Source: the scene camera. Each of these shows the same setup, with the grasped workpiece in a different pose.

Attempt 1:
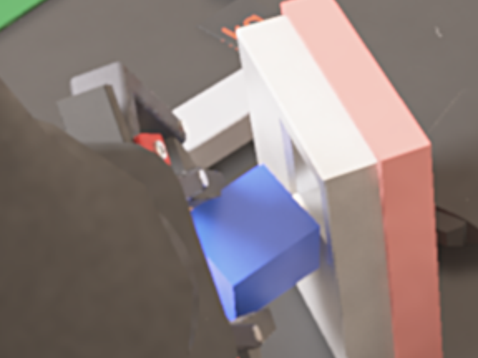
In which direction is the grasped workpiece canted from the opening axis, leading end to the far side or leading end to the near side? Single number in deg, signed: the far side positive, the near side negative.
8

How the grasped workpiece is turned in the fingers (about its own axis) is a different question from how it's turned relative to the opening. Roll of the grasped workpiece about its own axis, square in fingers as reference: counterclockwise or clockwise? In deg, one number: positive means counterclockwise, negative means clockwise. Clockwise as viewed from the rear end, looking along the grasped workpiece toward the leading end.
27

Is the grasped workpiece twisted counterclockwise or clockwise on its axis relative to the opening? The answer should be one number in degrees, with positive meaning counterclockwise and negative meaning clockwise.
-17

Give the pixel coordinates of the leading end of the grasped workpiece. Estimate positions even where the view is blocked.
(291, 216)

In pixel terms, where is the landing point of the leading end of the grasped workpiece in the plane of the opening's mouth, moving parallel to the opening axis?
(307, 211)

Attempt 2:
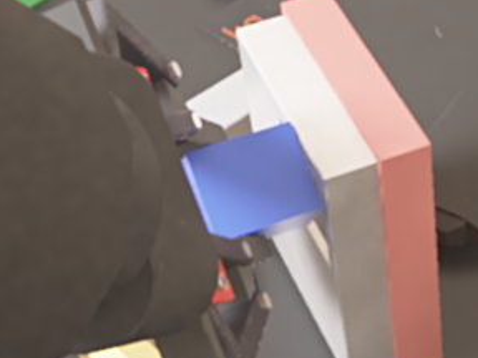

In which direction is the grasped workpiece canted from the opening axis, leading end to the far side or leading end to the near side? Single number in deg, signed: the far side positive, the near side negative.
0

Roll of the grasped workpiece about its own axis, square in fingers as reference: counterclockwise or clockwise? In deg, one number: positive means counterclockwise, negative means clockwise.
2

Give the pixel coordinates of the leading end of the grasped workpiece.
(300, 173)

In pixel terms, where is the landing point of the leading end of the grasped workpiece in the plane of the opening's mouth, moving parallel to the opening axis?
(301, 173)

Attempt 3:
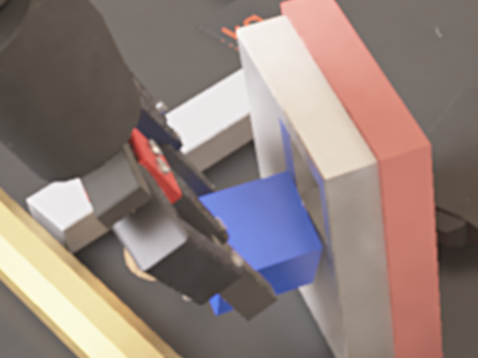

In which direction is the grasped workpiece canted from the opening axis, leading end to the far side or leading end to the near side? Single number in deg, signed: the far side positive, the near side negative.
3

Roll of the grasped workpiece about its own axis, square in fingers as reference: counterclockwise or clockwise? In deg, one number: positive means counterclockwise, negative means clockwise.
-26

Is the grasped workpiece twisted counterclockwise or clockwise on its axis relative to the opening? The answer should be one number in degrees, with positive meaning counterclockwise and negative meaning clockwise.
-23

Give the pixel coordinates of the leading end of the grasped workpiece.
(301, 227)

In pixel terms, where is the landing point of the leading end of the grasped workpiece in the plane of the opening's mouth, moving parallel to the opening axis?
(309, 224)

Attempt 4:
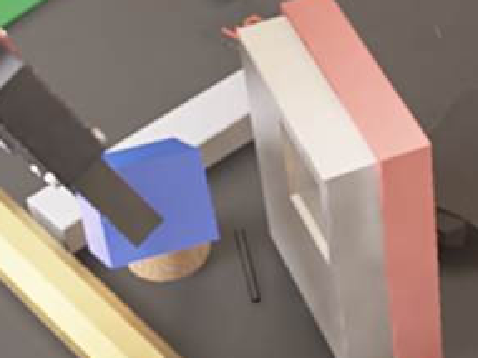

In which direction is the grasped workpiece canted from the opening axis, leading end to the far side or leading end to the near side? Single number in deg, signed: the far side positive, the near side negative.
6

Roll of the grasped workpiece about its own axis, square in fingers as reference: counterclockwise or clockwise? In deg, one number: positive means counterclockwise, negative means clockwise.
3

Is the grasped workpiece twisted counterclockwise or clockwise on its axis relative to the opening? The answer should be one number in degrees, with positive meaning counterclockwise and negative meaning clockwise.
30

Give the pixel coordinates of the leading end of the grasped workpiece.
(196, 186)

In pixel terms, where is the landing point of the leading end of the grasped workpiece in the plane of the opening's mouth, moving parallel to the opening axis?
(293, 155)

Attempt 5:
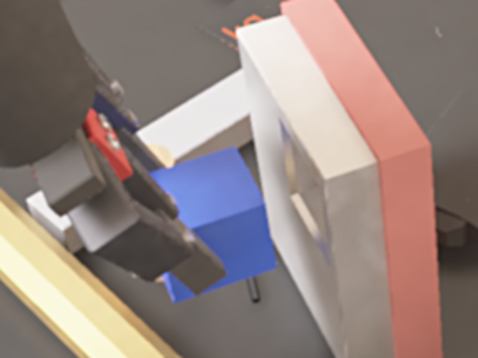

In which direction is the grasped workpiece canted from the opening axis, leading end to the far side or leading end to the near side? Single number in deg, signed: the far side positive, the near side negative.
0

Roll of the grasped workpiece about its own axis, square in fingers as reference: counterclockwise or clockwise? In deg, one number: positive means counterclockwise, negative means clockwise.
0

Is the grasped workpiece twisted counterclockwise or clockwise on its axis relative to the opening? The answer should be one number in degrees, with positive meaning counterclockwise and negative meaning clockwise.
0

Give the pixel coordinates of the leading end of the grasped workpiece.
(256, 207)

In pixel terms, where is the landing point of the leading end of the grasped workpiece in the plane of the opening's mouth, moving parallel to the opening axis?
(304, 191)
